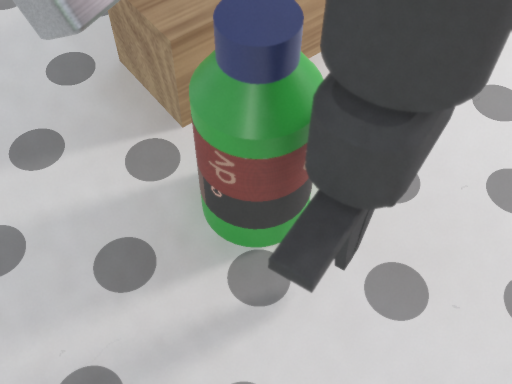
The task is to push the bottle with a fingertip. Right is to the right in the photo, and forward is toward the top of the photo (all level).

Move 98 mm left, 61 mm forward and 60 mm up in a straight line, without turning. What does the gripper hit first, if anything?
The bottle
